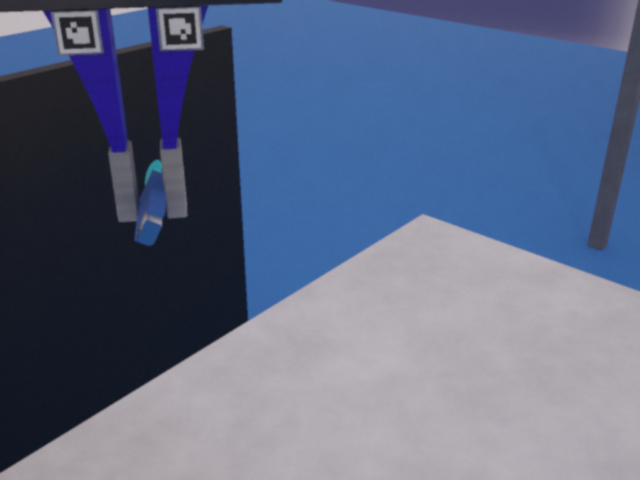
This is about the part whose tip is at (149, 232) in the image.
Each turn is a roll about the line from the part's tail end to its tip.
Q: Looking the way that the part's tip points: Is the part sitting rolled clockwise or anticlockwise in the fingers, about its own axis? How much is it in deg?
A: anticlockwise, 27°
